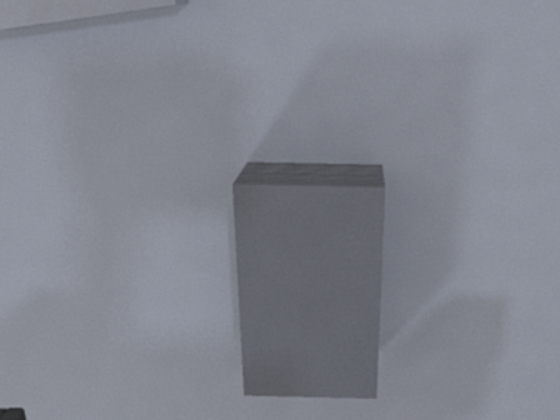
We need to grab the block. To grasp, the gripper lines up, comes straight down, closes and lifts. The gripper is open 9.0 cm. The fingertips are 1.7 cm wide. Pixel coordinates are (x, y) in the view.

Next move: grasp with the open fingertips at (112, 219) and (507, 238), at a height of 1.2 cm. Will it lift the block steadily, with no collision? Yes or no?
Yes
